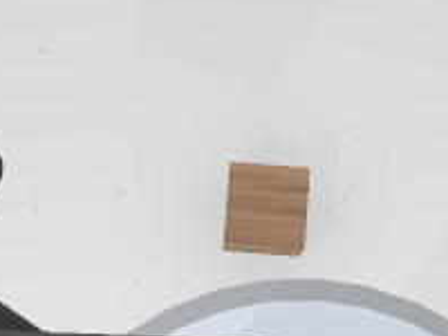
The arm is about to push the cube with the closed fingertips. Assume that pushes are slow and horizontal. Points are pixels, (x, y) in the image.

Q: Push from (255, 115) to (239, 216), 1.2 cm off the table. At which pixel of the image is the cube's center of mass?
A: (265, 210)

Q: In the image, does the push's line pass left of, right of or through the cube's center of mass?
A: Left of it

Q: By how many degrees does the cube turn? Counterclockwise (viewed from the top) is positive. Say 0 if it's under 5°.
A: 61
